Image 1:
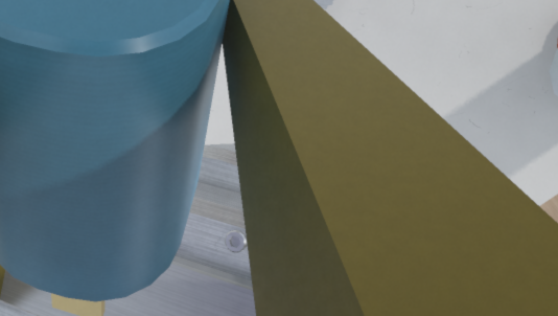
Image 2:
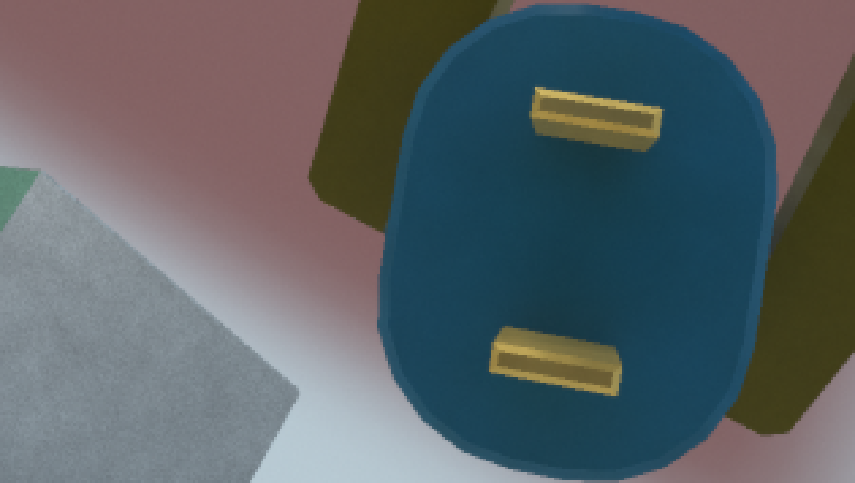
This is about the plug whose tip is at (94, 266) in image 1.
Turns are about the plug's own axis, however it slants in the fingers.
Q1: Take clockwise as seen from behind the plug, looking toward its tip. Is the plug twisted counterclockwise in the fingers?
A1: No
